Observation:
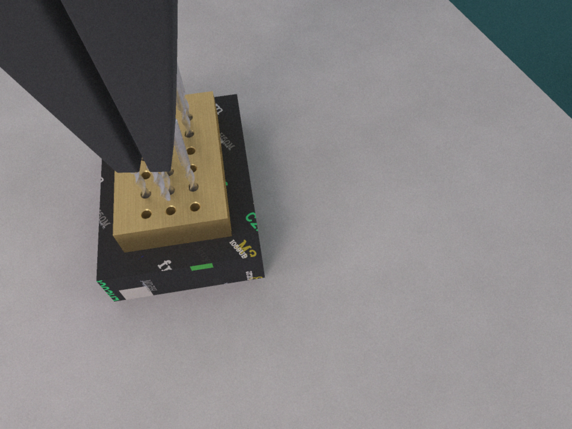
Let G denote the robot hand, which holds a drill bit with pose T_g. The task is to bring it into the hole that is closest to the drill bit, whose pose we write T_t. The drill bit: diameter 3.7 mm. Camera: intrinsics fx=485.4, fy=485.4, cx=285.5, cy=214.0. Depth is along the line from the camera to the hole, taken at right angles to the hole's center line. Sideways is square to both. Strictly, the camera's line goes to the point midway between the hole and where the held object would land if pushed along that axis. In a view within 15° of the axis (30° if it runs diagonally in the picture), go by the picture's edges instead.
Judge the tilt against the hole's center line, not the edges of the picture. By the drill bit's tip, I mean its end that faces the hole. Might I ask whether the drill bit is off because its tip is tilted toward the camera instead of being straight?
No
